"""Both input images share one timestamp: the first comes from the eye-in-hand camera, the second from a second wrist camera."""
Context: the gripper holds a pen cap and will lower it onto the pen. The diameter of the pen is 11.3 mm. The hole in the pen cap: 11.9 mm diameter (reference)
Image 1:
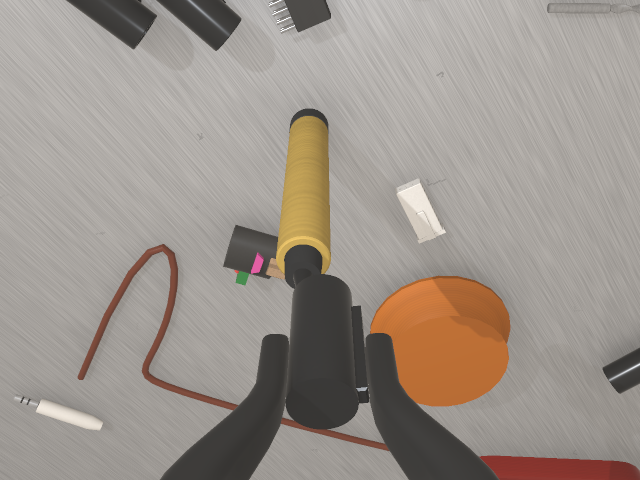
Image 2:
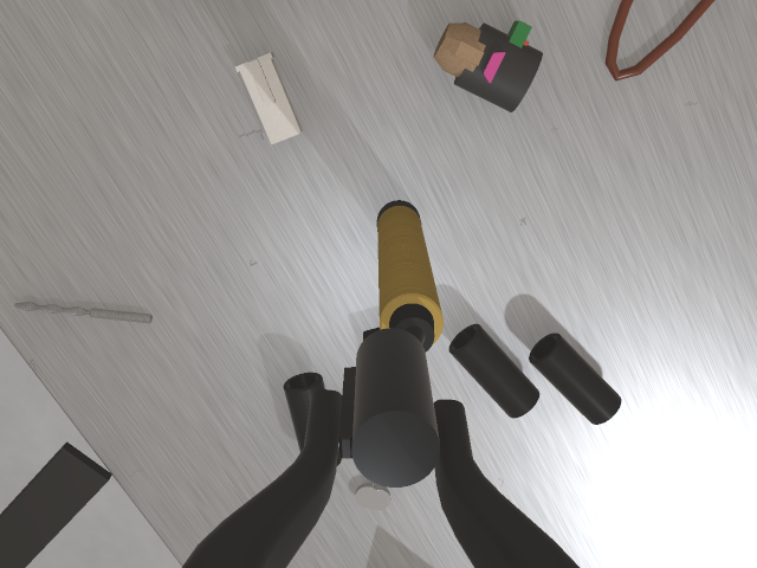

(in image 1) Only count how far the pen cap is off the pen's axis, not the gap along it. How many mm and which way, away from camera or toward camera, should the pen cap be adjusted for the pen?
1 mm away from the camera.

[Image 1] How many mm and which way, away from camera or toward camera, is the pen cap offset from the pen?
1 mm toward the camera.

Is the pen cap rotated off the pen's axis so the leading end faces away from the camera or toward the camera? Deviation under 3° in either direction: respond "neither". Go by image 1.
neither

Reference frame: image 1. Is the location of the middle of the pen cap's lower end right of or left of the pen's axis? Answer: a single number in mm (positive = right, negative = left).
+5

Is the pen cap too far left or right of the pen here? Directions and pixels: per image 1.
right

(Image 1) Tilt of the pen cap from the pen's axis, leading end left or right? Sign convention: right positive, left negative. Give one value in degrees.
0
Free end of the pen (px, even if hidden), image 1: (302, 287)
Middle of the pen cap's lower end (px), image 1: (322, 297)
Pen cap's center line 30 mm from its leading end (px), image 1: (322, 378)
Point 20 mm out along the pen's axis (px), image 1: (300, 336)
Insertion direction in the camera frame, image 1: [0.00, -0.54, 0.84]
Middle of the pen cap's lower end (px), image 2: (391, 359)
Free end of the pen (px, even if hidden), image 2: (414, 346)
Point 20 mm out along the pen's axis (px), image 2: (419, 385)
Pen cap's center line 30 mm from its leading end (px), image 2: (394, 427)
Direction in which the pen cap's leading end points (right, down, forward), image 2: [-0.01, -0.34, 0.94]
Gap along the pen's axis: 6 mm
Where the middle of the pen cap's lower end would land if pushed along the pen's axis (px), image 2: (390, 348)
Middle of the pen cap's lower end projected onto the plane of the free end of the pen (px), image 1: (322, 284)
